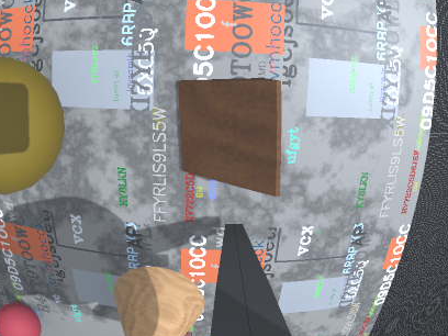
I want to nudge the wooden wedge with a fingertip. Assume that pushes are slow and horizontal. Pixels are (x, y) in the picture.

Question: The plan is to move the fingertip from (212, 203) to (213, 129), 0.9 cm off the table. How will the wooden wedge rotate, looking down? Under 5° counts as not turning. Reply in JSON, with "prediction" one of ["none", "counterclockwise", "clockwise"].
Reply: {"prediction": "clockwise"}
